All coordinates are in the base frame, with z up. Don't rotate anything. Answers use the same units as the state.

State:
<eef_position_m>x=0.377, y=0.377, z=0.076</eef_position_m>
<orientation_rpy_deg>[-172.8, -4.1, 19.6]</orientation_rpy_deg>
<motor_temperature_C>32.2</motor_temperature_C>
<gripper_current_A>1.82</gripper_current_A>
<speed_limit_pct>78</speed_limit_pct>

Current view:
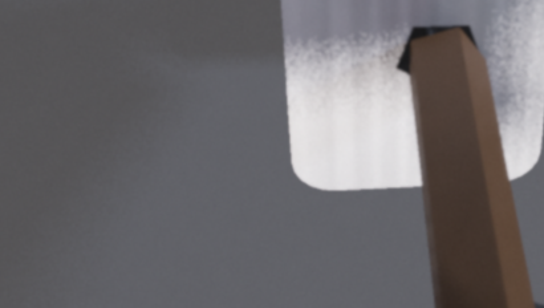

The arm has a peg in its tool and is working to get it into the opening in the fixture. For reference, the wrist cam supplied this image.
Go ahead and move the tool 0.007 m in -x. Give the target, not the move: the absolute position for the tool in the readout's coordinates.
x=0.370, y=0.377, z=0.076
